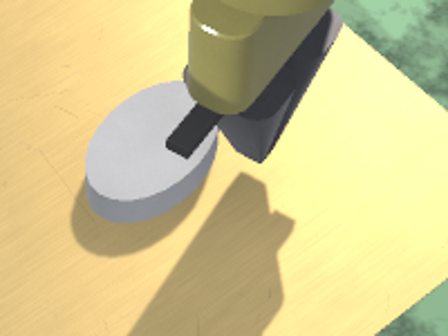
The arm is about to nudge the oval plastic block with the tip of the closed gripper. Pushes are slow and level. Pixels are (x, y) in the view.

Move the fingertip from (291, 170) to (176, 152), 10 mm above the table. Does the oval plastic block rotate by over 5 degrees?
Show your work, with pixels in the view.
In the view, it goes mostly left.
The center of mass is at (152, 150).
The push's line passes through the center of mass.
Pushing left, through the center of mass, slides it with almost no turn.
Answer: No.
